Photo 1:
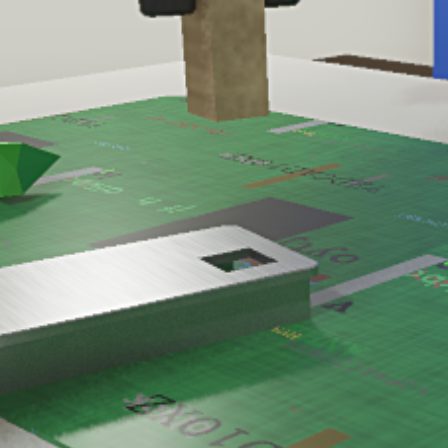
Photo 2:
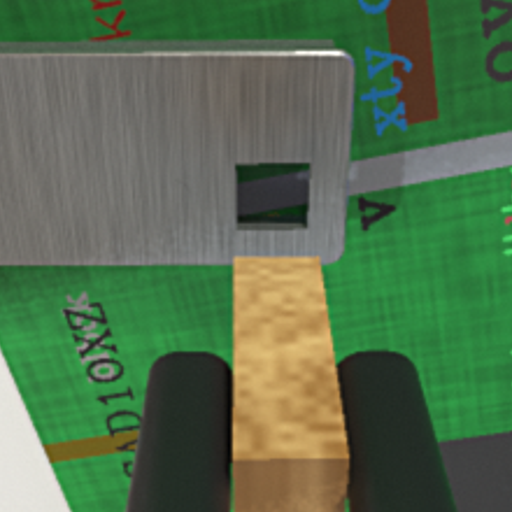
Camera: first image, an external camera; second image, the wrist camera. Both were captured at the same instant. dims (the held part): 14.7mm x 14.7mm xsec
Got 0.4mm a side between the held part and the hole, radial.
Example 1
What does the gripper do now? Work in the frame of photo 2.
It's lined up and straight, so push it straight in.
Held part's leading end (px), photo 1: [228, 114]
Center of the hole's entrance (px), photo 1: [238, 259]
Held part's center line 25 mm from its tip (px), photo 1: [222, 6]
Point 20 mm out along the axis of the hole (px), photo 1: [233, 183]
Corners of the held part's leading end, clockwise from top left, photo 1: [187, 112], [239, 106], [269, 115], [216, 122]
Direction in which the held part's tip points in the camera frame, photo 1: [0.00, 0.89, 0.45]
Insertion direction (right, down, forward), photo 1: [0.01, 0.89, 0.46]
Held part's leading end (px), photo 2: [276, 292]
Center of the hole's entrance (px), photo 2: [272, 197]
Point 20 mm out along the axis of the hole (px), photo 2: [274, 243]
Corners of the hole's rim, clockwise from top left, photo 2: [235, 163], [310, 163], [308, 229], [236, 230]
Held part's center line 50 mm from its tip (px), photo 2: [289, 495]
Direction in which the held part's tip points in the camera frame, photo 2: [0.00, -0.54, 0.84]
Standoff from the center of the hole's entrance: 37 mm
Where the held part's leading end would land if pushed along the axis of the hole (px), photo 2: [271, 198]
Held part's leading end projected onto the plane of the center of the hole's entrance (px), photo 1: [238, 260]
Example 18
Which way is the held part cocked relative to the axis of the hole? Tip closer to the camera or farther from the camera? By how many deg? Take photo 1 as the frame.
0 deg
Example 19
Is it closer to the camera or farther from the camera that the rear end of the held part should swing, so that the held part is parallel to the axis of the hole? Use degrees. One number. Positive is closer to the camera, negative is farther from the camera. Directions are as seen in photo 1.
0
